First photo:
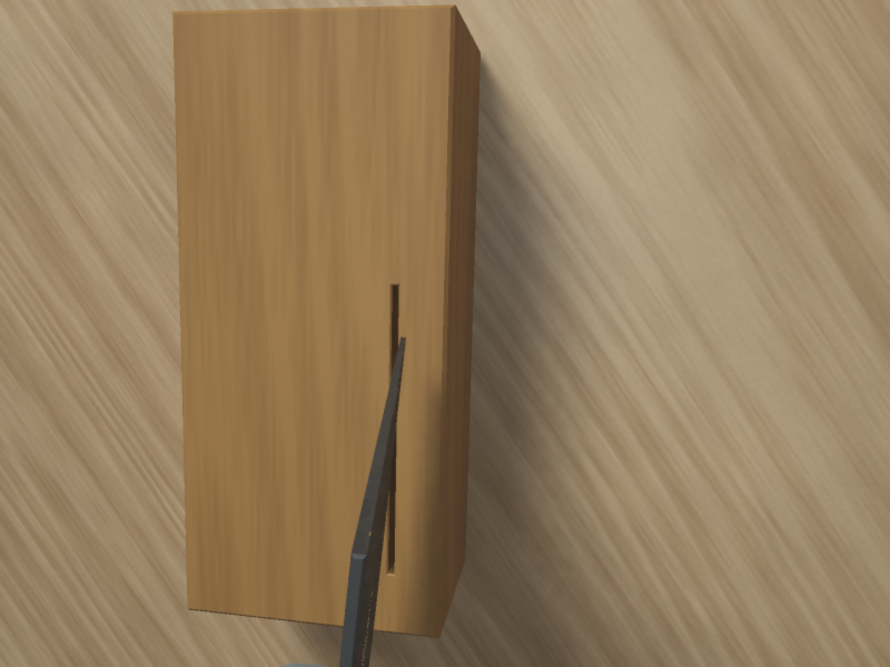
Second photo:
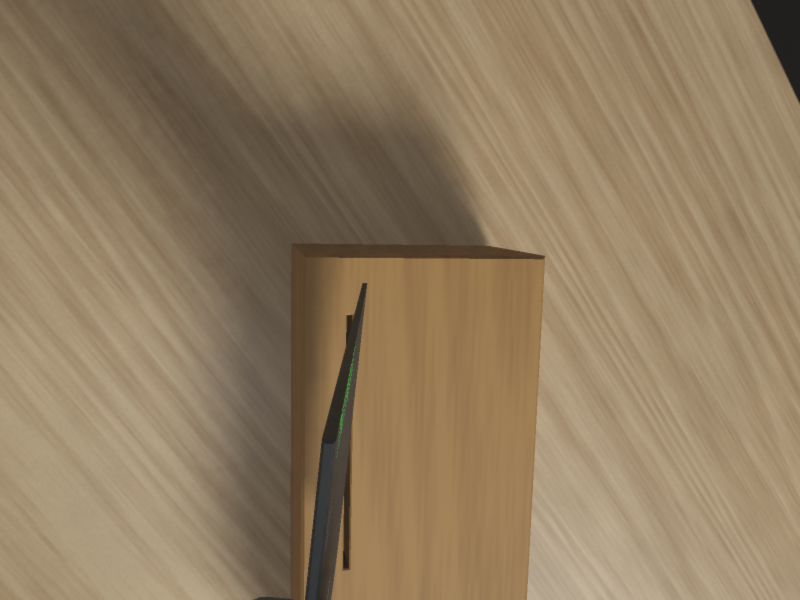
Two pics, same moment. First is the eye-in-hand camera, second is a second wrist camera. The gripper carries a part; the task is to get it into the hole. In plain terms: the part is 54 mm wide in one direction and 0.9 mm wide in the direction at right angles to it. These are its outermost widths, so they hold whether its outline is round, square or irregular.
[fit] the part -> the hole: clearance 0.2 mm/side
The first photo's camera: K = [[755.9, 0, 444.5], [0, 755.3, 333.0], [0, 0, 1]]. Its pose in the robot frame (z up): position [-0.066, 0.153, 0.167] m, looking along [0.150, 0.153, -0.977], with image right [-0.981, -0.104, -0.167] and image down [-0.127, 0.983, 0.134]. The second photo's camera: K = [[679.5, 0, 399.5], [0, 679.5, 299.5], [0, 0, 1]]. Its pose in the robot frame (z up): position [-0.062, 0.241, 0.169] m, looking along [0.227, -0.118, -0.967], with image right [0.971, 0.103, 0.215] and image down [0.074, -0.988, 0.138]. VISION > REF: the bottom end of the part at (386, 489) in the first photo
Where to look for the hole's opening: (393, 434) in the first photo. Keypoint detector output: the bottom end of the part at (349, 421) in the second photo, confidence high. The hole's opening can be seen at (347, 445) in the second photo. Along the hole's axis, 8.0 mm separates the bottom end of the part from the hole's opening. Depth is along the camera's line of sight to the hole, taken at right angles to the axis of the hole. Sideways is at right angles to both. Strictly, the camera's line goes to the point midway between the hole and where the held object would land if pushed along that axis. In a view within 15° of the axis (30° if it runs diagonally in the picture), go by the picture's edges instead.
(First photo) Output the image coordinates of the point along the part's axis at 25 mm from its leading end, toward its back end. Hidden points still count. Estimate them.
(377, 550)
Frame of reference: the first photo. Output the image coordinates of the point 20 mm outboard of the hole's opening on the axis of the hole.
(363, 467)
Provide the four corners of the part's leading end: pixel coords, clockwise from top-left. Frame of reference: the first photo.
(400, 344), (405, 345), (374, 627), (368, 626)
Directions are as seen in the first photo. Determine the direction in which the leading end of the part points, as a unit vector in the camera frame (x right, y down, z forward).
[-0.02, -0.14, 0.99]
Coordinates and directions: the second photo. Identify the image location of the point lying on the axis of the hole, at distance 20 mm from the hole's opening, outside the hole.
(363, 484)
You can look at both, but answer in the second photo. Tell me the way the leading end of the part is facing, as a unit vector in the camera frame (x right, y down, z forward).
[-0.02, -0.14, 0.99]
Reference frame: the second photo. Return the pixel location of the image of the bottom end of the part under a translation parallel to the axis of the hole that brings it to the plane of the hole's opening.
(344, 409)
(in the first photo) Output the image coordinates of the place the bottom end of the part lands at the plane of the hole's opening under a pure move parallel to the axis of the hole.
(397, 475)
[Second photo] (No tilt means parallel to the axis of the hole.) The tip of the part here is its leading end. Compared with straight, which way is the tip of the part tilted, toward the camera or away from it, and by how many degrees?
Away from the camera, 4°
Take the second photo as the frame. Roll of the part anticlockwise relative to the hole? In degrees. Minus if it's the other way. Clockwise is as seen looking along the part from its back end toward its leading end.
-5
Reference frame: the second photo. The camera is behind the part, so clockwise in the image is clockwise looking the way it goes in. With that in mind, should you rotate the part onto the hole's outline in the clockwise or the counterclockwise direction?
Rotate it in the counterclockwise direction.
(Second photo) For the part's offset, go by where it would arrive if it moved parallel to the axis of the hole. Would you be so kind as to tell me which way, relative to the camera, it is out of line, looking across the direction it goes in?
Toward the camera
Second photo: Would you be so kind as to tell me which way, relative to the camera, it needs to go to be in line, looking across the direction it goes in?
Away from the camera
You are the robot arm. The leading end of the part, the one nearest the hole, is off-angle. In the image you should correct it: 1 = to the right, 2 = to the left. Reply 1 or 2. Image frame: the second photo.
2
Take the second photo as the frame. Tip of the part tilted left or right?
Right
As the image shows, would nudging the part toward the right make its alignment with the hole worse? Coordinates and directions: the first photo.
Yes
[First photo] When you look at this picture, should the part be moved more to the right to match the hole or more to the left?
left
